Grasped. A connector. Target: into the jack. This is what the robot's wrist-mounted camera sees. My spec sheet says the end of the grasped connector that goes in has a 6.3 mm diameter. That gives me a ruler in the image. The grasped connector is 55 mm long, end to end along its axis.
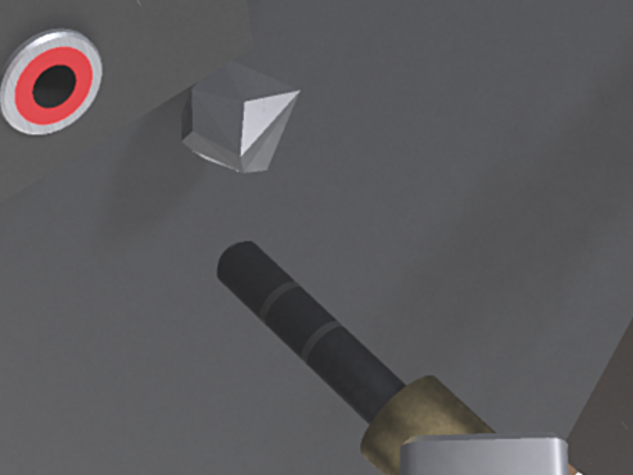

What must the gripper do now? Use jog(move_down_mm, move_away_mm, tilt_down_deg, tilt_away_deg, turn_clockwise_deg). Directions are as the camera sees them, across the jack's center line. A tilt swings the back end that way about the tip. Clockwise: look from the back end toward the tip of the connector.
jog(0.0, 0.0, 0, 0, 0)

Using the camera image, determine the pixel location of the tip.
[232, 256]

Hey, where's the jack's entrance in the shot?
[54, 86]

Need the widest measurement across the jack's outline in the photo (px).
50 px

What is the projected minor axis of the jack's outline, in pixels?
38 px

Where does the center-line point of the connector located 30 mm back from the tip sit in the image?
[399, 416]

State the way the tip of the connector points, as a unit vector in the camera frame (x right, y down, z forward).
[-0.70, -0.66, 0.27]

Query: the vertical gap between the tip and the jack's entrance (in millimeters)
37 mm

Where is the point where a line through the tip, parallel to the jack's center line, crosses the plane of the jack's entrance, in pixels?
[54, 86]

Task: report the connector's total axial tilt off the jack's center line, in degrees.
0.2°
